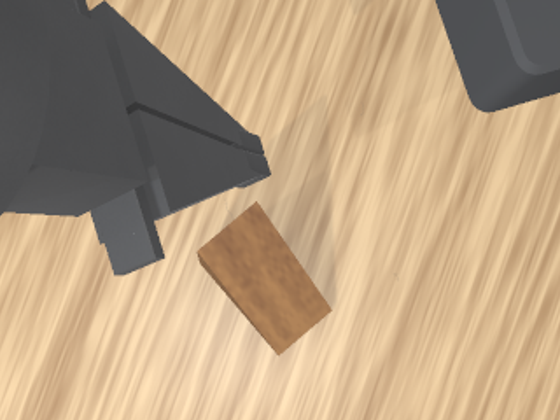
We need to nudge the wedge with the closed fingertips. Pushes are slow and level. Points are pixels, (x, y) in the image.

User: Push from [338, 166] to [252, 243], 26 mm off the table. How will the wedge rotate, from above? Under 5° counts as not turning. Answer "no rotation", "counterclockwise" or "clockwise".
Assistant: counterclockwise
